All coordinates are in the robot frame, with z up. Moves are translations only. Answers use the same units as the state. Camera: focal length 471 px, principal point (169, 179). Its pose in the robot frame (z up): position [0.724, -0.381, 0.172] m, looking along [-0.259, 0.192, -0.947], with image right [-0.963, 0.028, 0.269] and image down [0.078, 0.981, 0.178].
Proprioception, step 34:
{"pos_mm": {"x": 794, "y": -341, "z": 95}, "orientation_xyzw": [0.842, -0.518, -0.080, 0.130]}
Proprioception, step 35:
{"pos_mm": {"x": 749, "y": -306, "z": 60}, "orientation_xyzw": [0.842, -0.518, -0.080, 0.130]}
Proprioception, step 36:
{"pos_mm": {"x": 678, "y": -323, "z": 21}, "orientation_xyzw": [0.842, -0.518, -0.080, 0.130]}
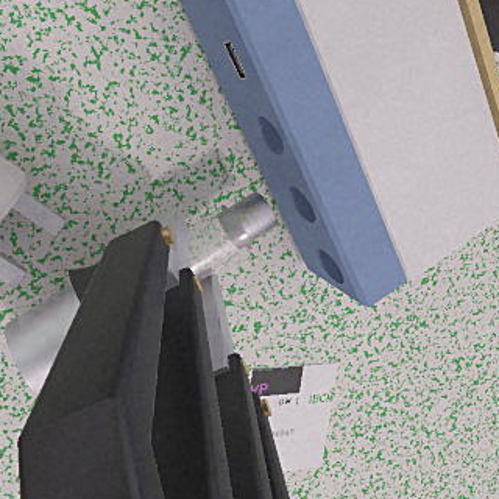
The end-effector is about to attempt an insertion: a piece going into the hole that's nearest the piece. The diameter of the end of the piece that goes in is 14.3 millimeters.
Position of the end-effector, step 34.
{"x": 794, "y": -341, "z": 95}
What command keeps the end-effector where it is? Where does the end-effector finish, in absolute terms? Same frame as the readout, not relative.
{"x": 678, "y": -323, "z": 21}
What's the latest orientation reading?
[0.842, -0.518, -0.080, 0.130]
